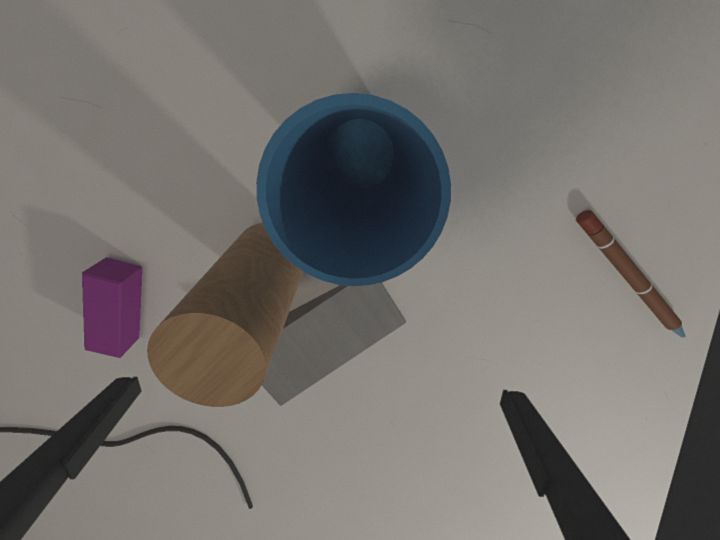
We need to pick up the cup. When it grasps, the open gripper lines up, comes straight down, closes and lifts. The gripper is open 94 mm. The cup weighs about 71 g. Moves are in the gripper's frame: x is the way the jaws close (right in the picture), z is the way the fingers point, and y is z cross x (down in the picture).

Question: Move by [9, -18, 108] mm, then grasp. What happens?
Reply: It's held firmly, and lifts cleanly.

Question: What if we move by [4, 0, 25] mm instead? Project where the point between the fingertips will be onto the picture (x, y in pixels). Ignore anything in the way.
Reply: [340, 334]

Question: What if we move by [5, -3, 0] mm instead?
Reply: [337, 380]

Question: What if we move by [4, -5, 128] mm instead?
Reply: [352, 220]

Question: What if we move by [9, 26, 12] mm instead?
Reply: [353, 427]
